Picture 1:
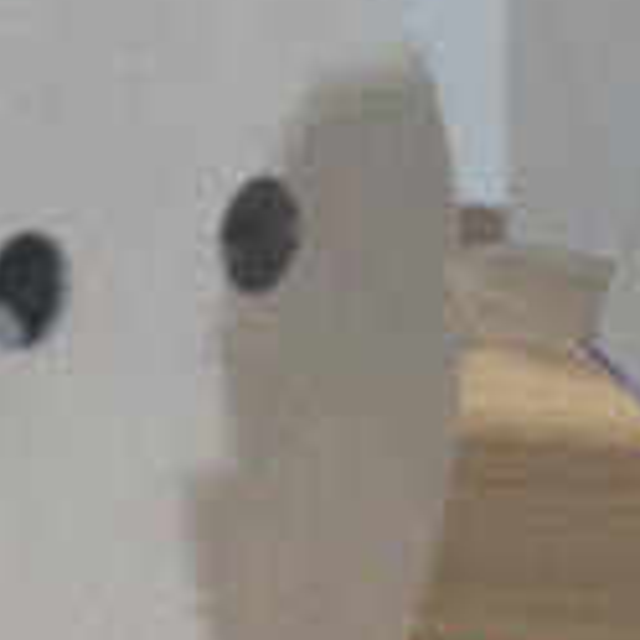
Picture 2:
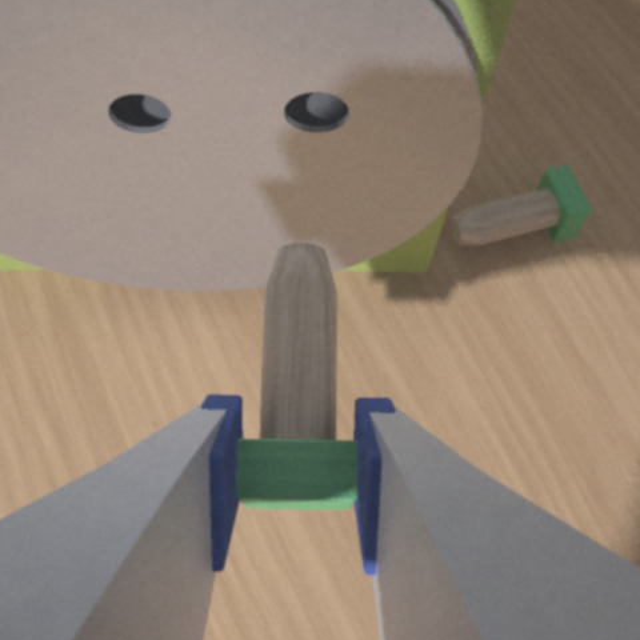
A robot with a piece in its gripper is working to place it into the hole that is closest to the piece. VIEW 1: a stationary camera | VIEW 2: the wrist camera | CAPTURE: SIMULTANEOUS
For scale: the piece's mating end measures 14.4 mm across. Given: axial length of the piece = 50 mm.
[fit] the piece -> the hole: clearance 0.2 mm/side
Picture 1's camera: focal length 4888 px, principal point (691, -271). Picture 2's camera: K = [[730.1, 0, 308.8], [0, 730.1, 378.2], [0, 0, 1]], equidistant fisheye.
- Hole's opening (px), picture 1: (259, 235)
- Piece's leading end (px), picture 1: (469, 288)
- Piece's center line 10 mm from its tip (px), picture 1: (535, 305)
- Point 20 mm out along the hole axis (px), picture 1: (384, 257)
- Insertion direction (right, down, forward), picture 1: [-0.80, -0.07, 0.60]
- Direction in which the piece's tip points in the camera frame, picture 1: [-0.80, -0.13, 0.59]
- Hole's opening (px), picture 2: (316, 112)
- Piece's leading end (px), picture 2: (301, 253)
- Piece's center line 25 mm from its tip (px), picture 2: (299, 373)
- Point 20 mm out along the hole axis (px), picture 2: (315, 186)
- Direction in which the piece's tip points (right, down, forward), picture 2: [0.01, -0.97, 0.26]
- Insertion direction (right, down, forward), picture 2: [0.02, -0.95, 0.31]
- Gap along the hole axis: 35 mm
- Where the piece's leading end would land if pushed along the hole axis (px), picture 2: (304, 116)
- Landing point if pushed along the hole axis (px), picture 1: (245, 248)
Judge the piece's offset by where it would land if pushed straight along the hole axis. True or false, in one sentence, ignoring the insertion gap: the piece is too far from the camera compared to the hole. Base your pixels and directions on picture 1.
False, it is not too far from the camera.
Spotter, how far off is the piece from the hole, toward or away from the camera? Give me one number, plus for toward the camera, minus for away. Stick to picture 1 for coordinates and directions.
+2 mm
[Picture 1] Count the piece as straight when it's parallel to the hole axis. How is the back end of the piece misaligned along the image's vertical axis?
Tilted down
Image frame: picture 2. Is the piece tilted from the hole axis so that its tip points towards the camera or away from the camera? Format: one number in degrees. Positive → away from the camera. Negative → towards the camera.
-3
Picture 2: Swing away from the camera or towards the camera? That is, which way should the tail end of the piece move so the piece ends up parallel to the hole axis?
Towards
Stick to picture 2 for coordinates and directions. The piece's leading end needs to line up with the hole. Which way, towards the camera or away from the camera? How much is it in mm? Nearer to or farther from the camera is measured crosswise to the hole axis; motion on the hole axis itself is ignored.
1 mm towards
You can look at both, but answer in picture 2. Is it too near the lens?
No
